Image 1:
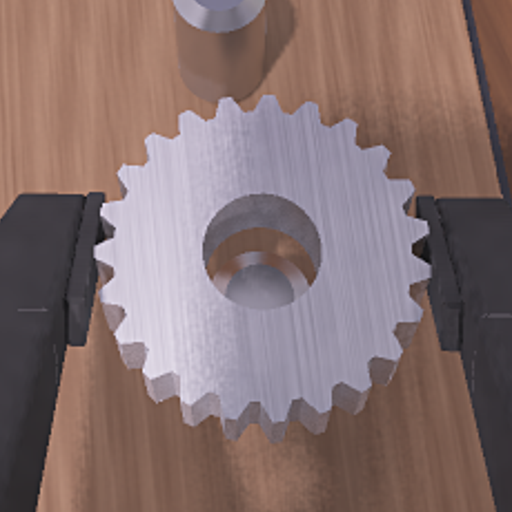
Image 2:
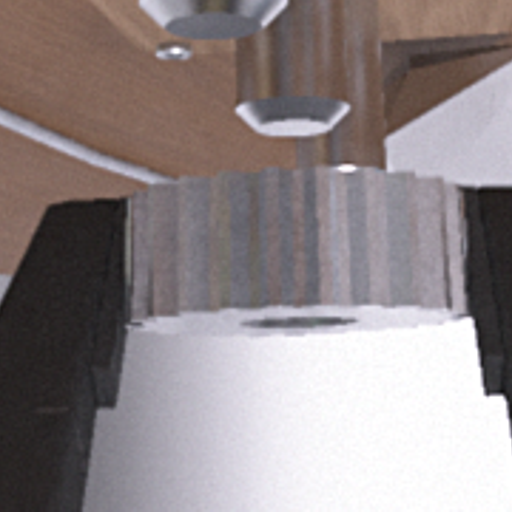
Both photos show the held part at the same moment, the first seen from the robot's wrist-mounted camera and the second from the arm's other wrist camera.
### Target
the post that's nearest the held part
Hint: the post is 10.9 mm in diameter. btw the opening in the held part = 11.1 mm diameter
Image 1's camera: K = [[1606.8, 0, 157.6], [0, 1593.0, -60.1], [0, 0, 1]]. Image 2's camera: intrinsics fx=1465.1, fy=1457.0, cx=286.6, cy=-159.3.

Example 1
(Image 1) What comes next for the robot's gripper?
It's lined up and straight, so guide it straight on.
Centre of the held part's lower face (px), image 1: (260, 281)
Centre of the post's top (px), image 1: (259, 297)
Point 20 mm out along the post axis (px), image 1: (262, 244)
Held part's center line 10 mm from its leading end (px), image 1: (261, 254)
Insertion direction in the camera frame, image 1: [0.05, 0.45, 0.89]
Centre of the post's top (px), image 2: (293, 128)
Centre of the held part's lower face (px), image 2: (295, 197)
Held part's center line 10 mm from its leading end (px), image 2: (298, 308)
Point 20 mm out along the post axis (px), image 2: (299, 348)
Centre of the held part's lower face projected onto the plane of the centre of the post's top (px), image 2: (293, 128)
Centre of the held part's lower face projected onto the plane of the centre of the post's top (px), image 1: (259, 297)
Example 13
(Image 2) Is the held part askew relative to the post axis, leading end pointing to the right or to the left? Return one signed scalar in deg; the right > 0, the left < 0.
0.0
